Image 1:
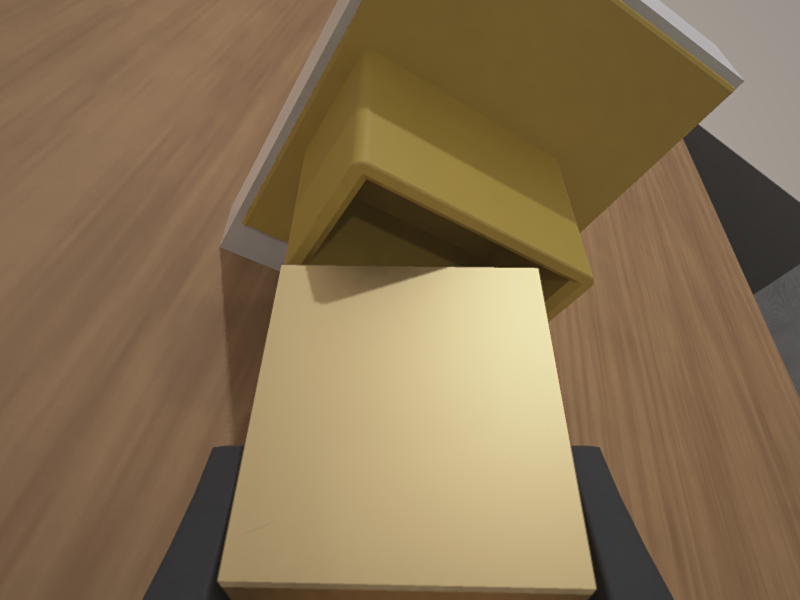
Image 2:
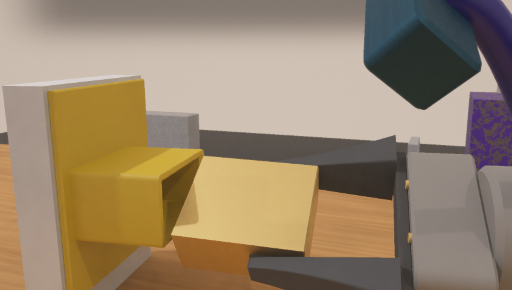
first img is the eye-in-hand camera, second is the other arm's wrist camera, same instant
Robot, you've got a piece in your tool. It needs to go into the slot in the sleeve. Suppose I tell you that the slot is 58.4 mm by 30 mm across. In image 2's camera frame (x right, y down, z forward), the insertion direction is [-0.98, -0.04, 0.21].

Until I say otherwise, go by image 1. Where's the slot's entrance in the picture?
[440, 278]
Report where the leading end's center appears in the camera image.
[408, 306]
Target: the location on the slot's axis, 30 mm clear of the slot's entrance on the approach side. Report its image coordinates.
[446, 378]
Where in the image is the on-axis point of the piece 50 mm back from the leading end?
[406, 507]
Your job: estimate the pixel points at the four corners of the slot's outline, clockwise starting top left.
[366, 184], [571, 285], [496, 350], [305, 271]
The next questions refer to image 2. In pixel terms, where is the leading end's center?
[192, 209]
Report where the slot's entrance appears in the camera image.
[185, 193]
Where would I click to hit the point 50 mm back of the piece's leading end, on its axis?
[278, 218]
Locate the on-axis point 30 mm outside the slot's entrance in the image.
[235, 197]
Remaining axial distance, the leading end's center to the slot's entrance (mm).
6 mm
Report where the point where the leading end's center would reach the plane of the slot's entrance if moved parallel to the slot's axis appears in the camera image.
[182, 208]
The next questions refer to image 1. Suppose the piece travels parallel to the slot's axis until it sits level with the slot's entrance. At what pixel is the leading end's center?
[408, 289]
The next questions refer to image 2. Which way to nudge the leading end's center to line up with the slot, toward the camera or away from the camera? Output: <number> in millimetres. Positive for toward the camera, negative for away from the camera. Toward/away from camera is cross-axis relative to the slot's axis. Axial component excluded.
-2
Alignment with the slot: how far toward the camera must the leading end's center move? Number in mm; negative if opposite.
-2
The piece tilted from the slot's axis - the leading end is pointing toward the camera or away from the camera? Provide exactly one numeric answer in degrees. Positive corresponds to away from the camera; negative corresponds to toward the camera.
-1
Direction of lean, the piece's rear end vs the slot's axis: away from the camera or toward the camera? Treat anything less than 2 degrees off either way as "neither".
neither
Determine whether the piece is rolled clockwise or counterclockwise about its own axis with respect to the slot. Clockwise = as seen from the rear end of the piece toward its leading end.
Counterclockwise
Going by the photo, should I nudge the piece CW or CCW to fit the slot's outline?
Nudge it 32° CW.
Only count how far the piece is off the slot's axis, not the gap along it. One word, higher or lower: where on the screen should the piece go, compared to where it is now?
higher
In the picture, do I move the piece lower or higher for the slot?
Move it higher in the picture.
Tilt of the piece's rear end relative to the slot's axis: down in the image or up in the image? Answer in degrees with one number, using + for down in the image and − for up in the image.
2
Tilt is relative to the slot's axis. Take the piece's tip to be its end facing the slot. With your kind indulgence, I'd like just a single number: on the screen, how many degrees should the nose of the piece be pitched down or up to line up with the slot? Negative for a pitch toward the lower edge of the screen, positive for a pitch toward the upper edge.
-2°
